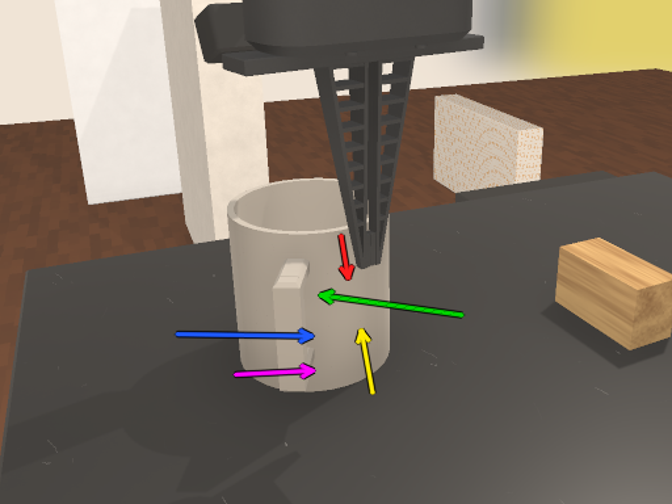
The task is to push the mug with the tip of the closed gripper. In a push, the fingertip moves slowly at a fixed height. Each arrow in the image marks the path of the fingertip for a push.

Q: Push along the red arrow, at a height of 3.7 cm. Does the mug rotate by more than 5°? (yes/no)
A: yes
